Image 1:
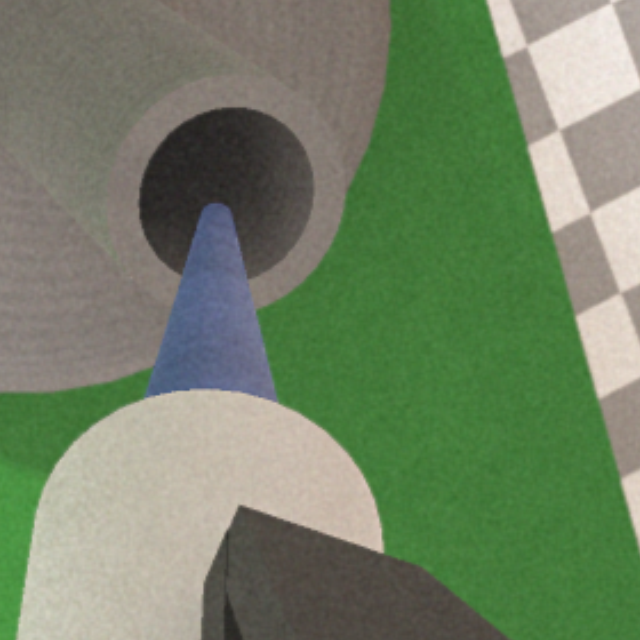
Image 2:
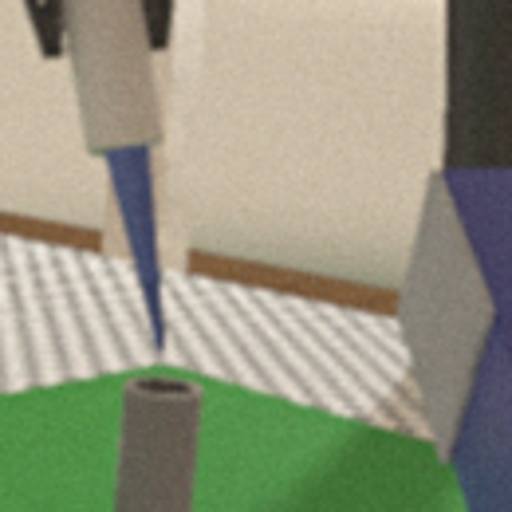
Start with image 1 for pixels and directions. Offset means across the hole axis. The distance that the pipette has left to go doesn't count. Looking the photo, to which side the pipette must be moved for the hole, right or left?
Right

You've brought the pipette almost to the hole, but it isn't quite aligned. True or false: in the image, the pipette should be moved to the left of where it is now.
False

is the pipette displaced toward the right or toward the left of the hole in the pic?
toward the left

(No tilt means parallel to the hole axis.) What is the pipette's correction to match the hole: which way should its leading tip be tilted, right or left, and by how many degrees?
Left, 18 degrees

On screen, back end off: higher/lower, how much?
Lower, 6°

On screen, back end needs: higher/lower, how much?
Higher, 6°

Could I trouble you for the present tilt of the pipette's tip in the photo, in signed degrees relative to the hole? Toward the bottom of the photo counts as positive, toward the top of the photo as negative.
-6°
